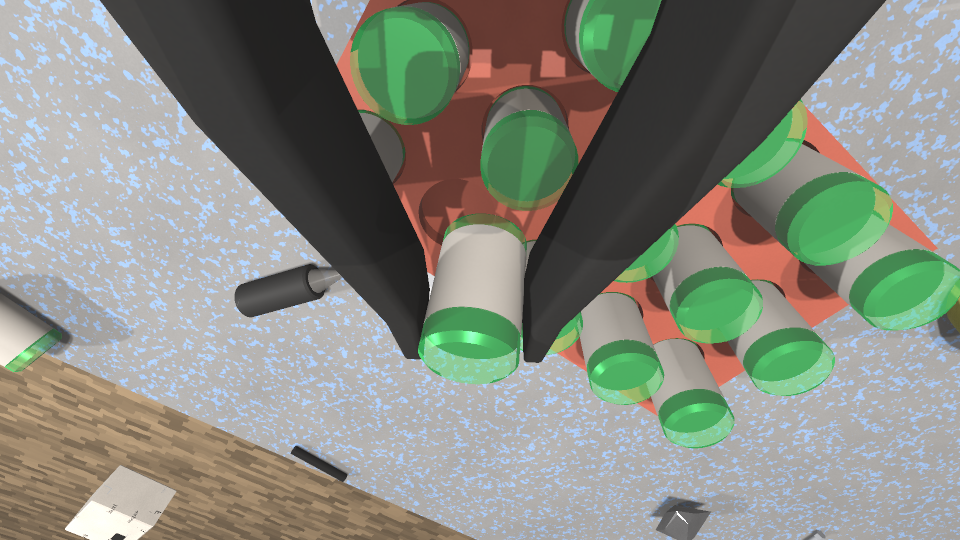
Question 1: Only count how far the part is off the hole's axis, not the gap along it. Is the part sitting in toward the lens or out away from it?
in
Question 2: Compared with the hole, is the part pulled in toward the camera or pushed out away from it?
Pulled in
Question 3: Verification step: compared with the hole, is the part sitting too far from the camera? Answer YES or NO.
NO
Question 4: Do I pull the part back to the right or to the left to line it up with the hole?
left
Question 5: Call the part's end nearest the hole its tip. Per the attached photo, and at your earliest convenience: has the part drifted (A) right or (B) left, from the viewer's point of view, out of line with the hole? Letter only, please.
A
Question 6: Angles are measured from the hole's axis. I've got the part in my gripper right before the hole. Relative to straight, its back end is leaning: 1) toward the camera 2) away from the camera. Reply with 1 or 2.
2
